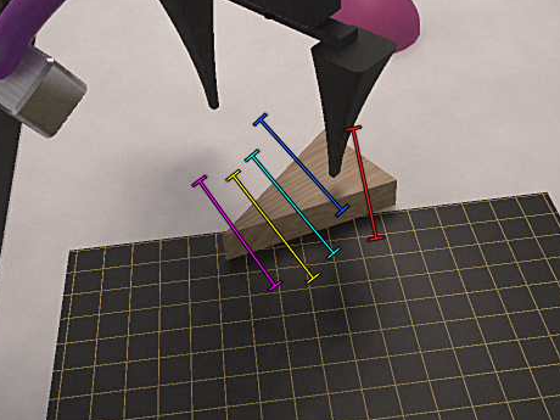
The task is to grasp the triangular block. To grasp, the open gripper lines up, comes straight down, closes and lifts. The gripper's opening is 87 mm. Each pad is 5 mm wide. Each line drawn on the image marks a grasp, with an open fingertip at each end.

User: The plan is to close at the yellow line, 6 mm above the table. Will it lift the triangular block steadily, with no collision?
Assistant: Yes.
